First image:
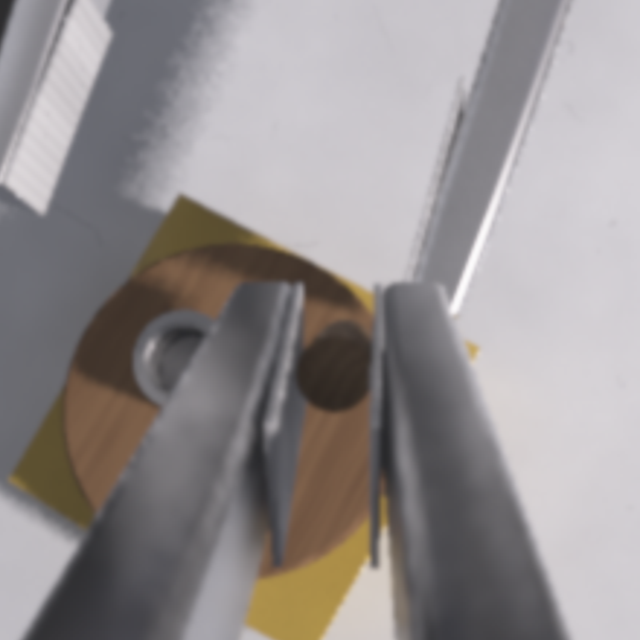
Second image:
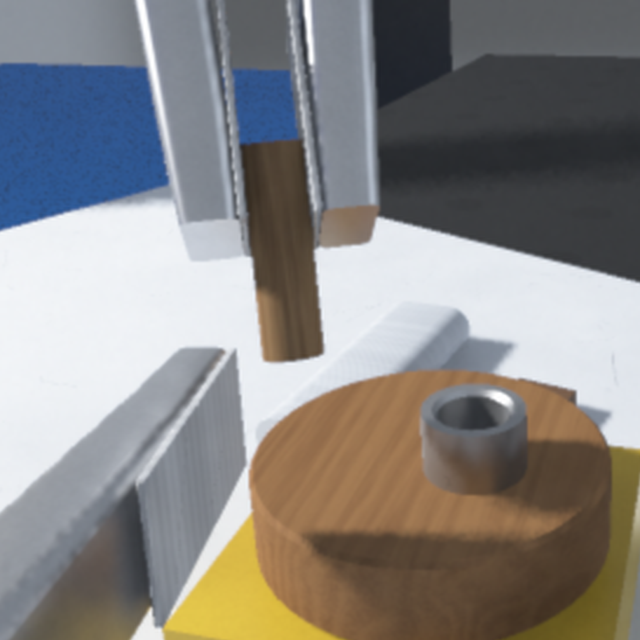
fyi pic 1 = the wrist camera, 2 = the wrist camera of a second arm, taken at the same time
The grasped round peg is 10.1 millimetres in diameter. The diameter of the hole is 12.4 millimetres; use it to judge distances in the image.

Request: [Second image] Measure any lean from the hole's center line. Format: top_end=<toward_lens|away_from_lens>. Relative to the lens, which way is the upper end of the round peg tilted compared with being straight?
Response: top_end=away_from_lens

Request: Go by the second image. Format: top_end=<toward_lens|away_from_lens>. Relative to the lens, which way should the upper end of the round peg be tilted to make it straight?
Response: top_end=toward_lens

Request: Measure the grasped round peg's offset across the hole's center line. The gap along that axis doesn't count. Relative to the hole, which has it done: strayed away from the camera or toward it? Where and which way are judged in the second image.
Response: toward

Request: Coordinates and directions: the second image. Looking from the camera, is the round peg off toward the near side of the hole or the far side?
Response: Near side

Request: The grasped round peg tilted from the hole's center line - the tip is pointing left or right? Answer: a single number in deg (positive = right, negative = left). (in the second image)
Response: 2

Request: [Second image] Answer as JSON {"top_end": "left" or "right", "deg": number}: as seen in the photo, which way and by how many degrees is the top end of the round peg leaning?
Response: {"top_end": "left", "deg": 2}

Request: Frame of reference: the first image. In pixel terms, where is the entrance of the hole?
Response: (183, 359)

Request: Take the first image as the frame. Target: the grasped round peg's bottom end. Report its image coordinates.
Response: (345, 350)

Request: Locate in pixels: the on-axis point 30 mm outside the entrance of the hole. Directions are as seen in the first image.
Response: (145, 324)

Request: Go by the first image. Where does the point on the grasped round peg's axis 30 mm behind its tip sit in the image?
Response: (336, 370)

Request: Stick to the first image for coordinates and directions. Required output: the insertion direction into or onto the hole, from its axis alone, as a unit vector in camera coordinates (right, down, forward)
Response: [0.07, 0.36, 0.93]

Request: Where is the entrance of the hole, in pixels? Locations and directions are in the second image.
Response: (473, 408)

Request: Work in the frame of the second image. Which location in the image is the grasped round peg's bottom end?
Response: (293, 356)

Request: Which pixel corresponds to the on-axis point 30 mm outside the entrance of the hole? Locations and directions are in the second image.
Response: (468, 243)

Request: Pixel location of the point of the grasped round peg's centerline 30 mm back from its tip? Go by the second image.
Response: (274, 170)

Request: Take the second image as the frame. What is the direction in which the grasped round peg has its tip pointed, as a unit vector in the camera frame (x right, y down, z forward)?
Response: [0.09, 0.99, 0.06]

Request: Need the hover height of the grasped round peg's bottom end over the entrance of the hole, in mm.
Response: 13.8 mm

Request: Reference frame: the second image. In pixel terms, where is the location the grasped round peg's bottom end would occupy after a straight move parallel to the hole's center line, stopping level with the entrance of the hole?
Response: (300, 431)

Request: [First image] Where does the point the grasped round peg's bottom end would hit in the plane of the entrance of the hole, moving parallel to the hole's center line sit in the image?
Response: (348, 364)
